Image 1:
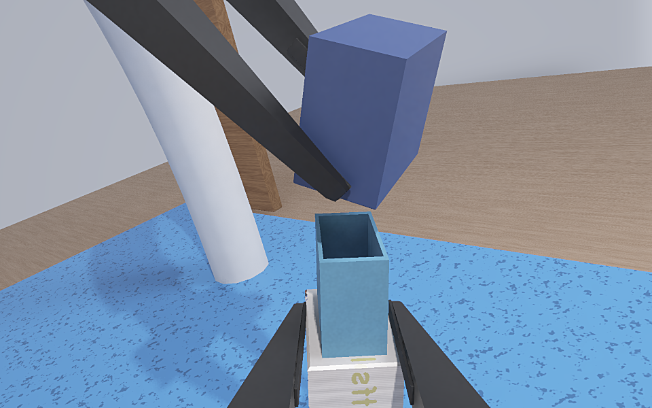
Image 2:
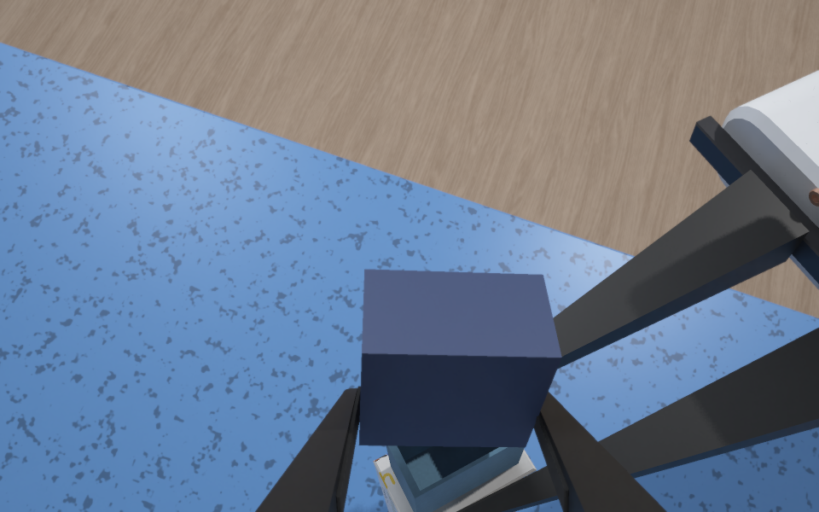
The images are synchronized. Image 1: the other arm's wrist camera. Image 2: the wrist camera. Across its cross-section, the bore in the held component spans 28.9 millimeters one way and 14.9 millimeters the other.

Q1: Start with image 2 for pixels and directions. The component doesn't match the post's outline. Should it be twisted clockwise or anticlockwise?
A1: anticlockwise
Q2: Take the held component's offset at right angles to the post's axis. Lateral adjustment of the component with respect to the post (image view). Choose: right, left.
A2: Right
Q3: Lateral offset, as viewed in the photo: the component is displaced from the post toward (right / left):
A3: Left
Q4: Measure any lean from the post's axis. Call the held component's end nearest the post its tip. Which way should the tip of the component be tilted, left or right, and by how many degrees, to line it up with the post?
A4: Right, 5.0 degrees
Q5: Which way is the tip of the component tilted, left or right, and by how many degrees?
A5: Left, 5.0 degrees
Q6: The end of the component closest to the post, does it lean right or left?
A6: It leans left.
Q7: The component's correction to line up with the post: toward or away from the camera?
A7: Toward
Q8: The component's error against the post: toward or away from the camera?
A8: Away
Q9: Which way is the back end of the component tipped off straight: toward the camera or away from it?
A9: The back end is tipped away from the camera.
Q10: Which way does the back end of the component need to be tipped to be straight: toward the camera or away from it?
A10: The back end needs to be tipped toward the camera.
